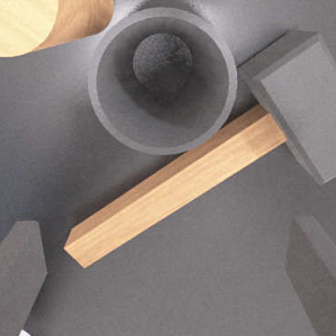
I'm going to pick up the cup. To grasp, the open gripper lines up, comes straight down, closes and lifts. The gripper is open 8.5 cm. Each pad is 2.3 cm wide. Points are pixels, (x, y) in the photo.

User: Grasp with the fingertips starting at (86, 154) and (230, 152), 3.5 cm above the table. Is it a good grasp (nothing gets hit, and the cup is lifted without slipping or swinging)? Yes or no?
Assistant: No
